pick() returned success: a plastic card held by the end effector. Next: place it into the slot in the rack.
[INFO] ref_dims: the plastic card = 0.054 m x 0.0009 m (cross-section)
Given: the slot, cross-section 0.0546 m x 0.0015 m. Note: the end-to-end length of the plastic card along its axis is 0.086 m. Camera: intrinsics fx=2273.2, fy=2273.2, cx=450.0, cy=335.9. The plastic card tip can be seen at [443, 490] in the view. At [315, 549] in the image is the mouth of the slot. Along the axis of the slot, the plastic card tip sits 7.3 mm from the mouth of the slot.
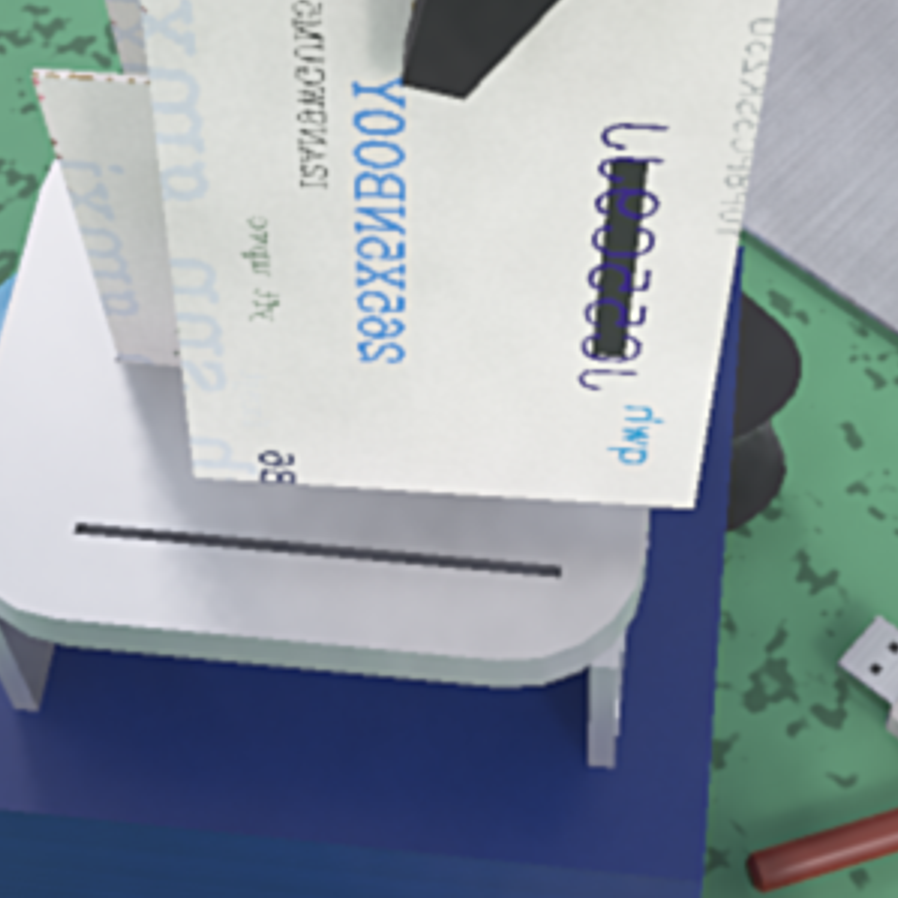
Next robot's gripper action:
Tilt the plastic card's tail end 4.4° left and 6.2° closer to the camera, pivoting on its bottom. Twist it 3.5° clockwise, as seen from its tail end. Shift the plastic card 15 mm left and 1 mm closer to the camera. Then guide it straight in.

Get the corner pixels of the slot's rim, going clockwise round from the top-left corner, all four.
[83, 523], [554, 565], [552, 577], [81, 534]

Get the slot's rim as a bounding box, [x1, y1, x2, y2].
[81, 523, 554, 577]

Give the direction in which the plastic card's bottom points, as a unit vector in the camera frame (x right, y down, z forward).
[-0.02, 0.65, 0.76]

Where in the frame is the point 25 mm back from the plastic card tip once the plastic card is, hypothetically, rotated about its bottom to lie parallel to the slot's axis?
[431, 365]

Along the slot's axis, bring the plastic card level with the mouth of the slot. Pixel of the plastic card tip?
[446, 522]
